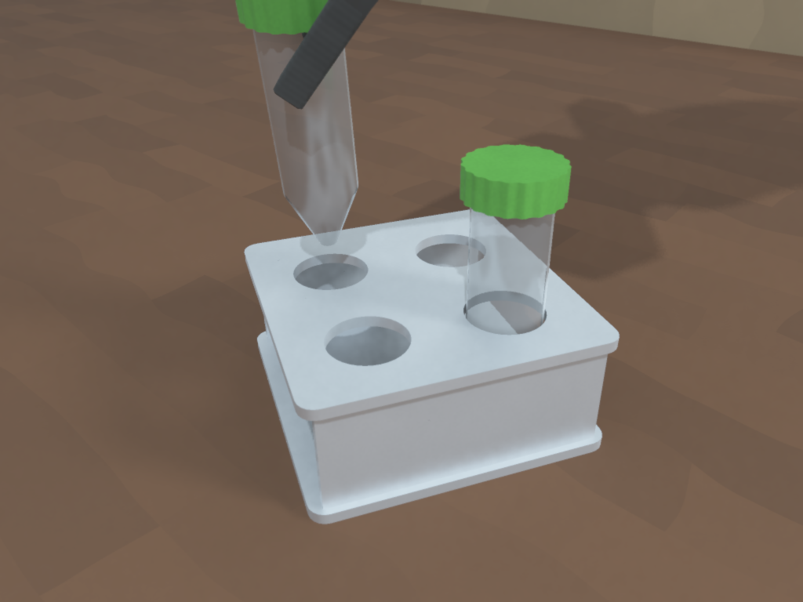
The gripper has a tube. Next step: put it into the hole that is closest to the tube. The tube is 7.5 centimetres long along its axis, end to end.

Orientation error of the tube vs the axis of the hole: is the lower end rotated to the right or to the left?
Right

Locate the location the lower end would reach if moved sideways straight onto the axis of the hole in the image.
[328, 243]

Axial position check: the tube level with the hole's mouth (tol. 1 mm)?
No

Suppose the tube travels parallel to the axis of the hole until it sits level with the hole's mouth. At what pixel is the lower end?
[330, 267]

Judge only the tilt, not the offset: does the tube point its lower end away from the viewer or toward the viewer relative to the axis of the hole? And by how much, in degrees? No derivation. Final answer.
Away, 11.2°

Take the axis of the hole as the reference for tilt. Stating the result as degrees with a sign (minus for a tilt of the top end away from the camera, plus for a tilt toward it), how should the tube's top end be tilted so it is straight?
-11.2°

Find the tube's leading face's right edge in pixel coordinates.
[337, 239]

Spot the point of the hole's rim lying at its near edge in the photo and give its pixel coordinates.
[332, 289]

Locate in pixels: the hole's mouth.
[330, 271]

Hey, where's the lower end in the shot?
[328, 240]

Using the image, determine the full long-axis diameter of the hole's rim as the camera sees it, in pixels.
75 px

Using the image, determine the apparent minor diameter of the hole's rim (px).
36 px

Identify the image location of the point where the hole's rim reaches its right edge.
[367, 268]

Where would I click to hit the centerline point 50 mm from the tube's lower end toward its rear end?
[305, 79]

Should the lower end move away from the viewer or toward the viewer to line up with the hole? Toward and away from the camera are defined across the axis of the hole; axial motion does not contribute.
Toward

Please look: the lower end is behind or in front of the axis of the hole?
Behind
